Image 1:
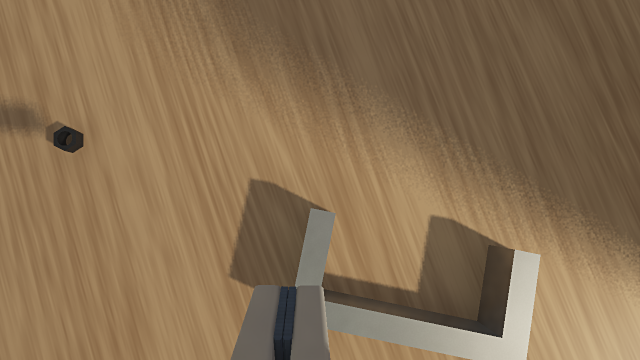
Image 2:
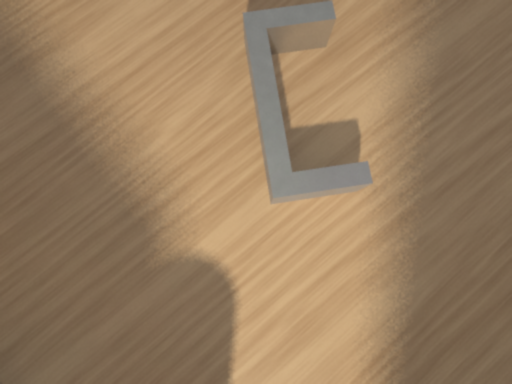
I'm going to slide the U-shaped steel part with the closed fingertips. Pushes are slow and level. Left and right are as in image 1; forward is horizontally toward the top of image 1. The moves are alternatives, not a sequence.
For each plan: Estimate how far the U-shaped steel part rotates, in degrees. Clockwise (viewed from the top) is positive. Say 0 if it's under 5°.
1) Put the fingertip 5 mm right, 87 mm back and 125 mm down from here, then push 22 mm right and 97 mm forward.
33
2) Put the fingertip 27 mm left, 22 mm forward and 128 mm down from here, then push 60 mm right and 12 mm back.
6
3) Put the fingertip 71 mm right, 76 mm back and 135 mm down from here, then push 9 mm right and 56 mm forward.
-22
